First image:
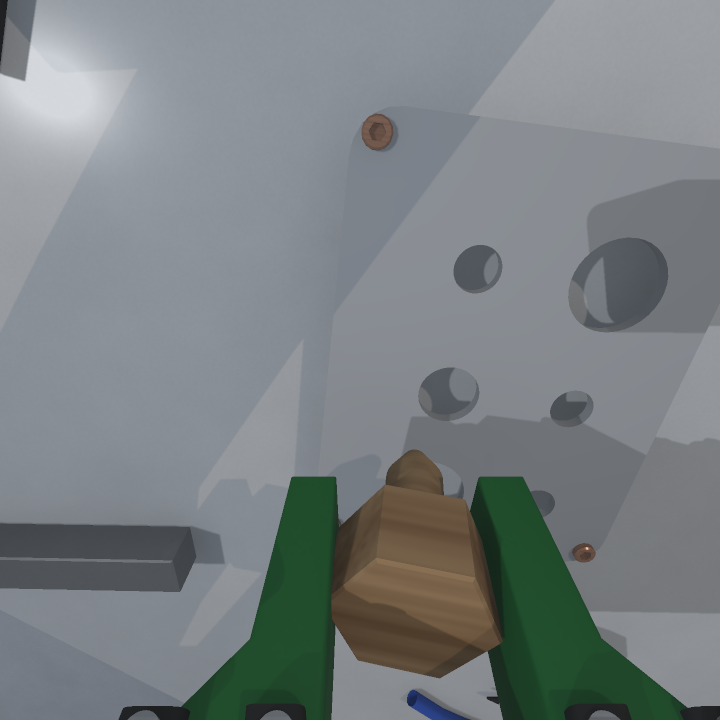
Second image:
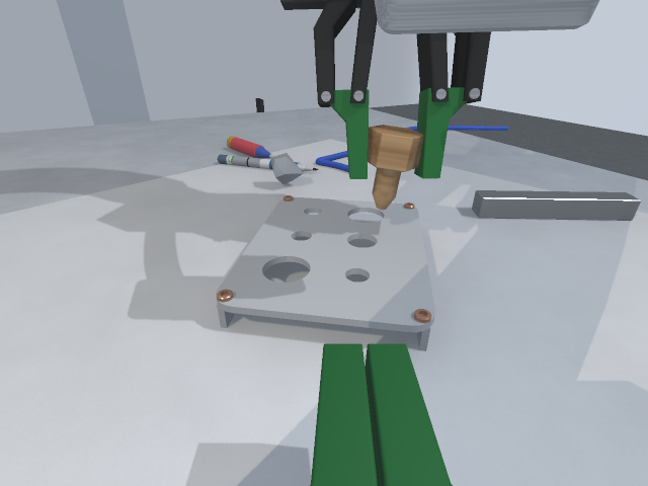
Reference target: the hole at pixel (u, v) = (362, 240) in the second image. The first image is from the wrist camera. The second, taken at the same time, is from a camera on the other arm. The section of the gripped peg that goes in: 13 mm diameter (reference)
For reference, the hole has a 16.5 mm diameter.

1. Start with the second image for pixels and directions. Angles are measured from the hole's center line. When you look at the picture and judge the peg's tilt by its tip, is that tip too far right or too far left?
The tip is too far left.
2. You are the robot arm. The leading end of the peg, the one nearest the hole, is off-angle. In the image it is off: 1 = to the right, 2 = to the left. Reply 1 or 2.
2
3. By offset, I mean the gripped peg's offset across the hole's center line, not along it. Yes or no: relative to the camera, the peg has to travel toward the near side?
Yes
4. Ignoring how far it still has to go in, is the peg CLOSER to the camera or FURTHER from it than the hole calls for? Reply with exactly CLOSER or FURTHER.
FURTHER
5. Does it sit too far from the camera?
Yes.
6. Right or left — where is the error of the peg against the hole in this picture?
Right
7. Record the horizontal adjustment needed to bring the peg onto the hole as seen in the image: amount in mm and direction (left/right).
9.1 mm left
